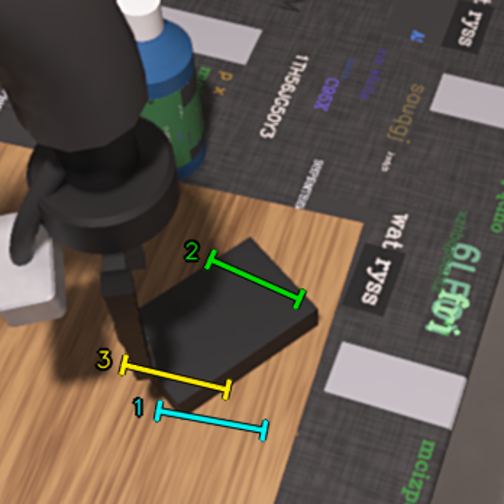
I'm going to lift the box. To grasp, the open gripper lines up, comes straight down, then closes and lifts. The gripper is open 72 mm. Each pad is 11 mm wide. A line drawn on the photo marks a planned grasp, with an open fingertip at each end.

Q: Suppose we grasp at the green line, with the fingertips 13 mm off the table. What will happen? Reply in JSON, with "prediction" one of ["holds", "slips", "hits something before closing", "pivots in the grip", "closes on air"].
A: {"prediction": "hits something before closing"}
